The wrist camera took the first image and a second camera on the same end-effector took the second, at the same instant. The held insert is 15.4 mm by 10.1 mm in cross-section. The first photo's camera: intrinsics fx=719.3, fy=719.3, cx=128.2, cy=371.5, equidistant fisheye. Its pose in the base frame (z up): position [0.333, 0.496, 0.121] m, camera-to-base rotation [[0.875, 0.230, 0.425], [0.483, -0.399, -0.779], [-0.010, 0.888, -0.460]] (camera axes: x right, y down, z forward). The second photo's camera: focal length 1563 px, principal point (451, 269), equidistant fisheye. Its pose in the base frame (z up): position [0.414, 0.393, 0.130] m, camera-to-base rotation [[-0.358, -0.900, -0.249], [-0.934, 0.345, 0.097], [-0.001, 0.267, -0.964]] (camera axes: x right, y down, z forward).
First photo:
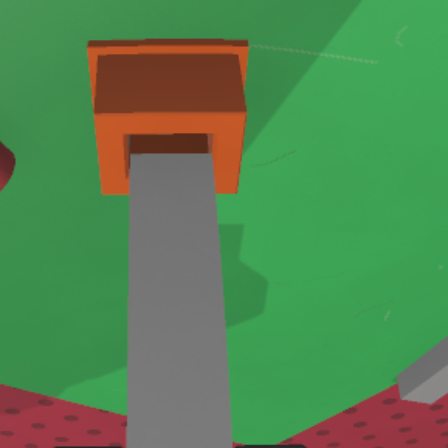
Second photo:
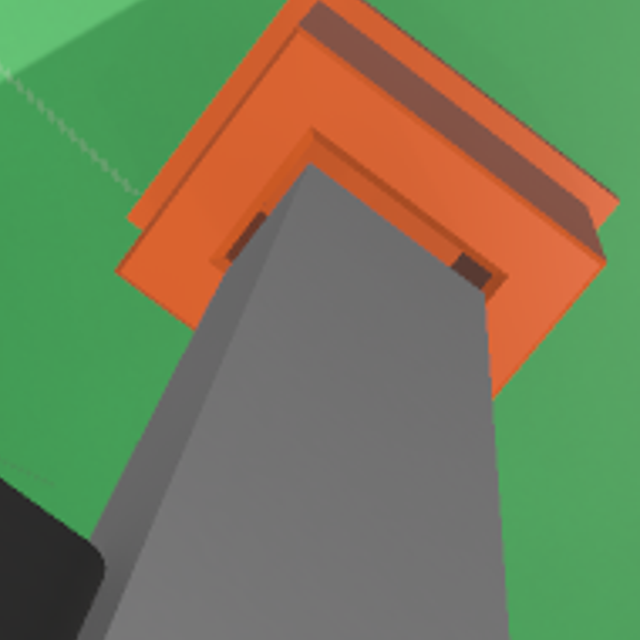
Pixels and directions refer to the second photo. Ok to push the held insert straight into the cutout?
Yes. It's lined up and straight, so guide it straight in.
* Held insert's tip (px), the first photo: (170, 170)
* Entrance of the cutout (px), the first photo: (170, 156)
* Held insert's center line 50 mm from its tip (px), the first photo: (177, 408)
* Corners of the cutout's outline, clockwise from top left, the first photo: (127, 137), (213, 136), (210, 175), (129, 176)
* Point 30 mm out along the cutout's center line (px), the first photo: (174, 282)
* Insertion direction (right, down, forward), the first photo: [0.01, -0.89, 0.46]
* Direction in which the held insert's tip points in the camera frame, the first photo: [0.01, -0.89, 0.46]
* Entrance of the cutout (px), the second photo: (357, 268)
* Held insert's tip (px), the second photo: (354, 282)
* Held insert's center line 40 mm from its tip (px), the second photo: (303, 518)
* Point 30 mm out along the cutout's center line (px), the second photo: (325, 415)
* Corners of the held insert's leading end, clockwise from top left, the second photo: (310, 160), (484, 292), (397, 398), (225, 271)
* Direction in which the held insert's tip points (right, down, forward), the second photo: [0.00, -0.26, 0.96]
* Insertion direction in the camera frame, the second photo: [0.00, -0.27, 0.96]
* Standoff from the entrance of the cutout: 0.0037 m
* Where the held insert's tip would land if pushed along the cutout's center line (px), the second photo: (357, 268)
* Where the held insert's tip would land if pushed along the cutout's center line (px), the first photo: (170, 156)
